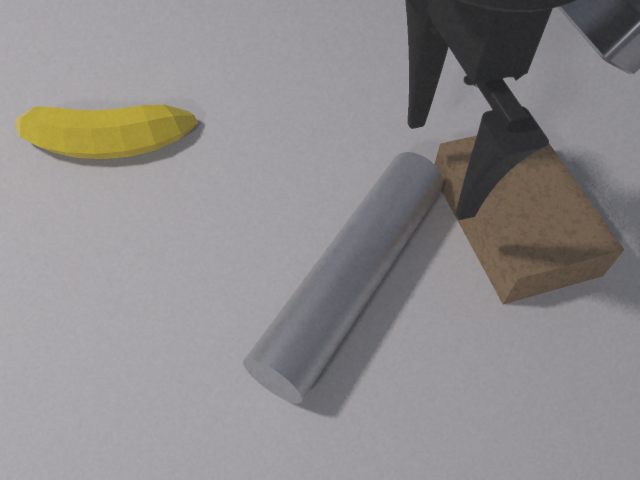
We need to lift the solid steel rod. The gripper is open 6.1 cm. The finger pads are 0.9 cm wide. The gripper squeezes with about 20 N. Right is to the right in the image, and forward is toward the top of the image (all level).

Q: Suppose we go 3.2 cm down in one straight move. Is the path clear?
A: No.
